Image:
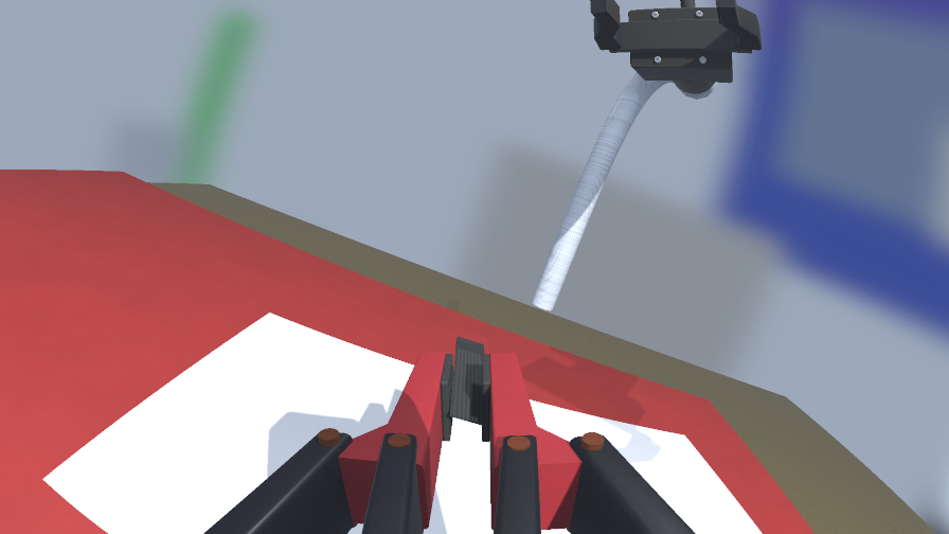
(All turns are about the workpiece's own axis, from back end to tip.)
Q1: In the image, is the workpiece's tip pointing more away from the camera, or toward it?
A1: away
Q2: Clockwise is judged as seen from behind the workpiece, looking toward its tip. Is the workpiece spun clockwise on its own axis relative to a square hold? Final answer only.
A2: yes
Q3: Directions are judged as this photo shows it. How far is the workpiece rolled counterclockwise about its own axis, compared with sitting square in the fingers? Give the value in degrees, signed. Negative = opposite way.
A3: -20
